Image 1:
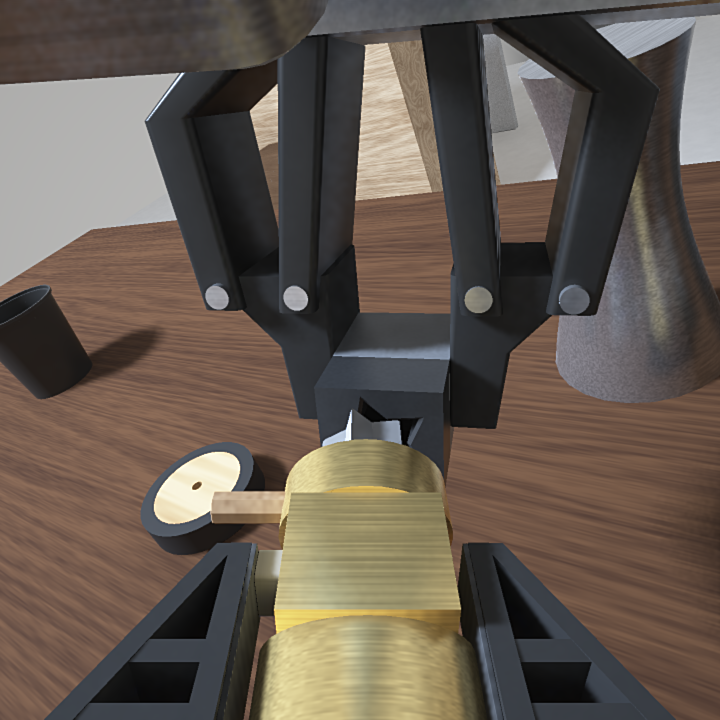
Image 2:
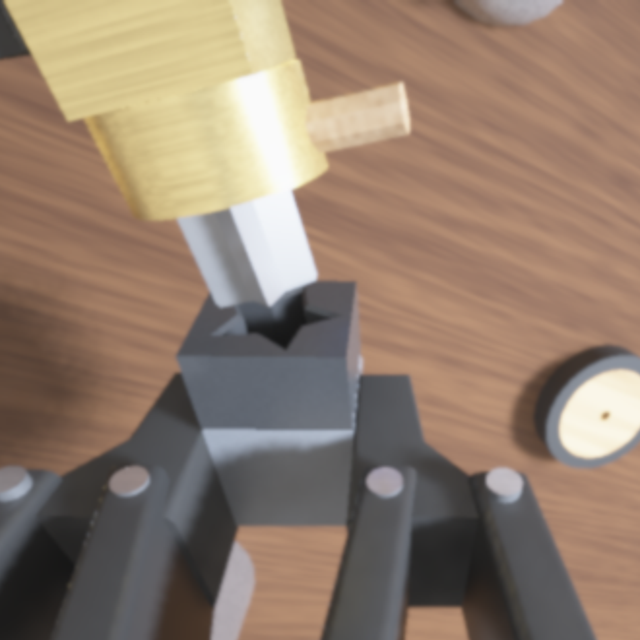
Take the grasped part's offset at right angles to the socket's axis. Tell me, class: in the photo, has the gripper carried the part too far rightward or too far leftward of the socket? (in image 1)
It has carried it too far leftward.

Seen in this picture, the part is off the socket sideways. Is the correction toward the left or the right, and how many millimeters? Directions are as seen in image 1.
Toward the right, 3 mm

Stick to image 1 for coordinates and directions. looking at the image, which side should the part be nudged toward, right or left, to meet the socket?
right

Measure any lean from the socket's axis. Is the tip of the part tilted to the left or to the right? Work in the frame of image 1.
The tip is tilted to the left.

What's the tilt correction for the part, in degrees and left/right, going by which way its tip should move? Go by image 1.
13° right

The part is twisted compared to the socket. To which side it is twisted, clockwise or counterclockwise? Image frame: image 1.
Clockwise

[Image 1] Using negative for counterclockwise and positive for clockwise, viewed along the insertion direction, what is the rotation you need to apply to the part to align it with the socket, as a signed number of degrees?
-4°

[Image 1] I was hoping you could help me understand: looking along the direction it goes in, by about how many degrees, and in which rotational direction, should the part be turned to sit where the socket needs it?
4° counterclockwise

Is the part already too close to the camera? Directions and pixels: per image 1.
Yes

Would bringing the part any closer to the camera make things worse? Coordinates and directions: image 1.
Yes
